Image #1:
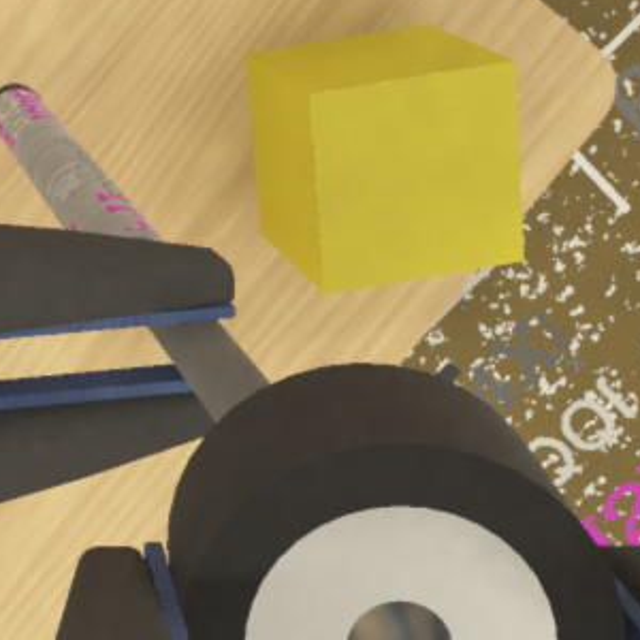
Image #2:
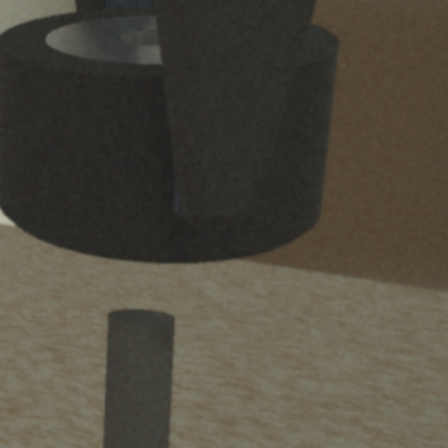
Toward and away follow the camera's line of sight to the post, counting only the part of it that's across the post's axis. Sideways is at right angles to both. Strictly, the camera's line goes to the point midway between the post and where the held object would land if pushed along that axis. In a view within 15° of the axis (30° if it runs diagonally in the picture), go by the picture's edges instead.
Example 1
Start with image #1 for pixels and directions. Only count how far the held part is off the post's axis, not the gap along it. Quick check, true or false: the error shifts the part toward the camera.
False
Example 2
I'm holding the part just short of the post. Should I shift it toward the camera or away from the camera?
I should shift it toward the camera.
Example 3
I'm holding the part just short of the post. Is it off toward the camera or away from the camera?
It's off away from the camera.
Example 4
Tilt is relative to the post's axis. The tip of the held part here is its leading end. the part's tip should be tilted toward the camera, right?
yes
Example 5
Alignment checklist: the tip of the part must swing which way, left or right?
left
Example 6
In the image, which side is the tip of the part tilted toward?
Right
